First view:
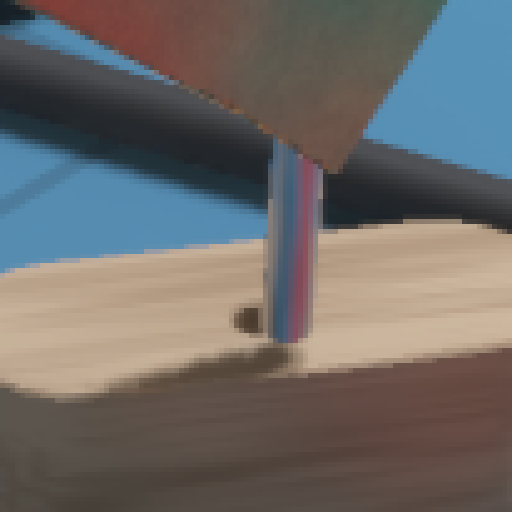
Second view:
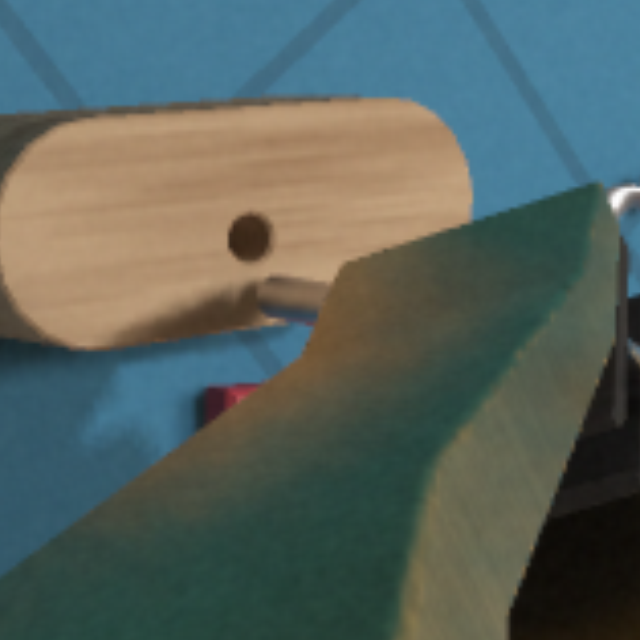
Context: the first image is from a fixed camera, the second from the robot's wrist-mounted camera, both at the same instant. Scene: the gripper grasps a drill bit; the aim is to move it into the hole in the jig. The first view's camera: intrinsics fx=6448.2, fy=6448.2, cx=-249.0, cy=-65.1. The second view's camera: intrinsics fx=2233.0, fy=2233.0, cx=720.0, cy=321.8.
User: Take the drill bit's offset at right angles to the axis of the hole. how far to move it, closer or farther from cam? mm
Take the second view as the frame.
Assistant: closer, 1.8 mm

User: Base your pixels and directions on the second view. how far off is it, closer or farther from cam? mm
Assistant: farther, 1.8 mm

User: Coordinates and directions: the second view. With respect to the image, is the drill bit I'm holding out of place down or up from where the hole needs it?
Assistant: down

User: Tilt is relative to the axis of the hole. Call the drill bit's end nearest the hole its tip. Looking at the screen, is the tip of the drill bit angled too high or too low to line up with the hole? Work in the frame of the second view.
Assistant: Too high

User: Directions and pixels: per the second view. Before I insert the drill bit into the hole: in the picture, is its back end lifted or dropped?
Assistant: Dropped

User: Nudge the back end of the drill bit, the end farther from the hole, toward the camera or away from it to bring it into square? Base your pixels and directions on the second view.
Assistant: Toward the camera
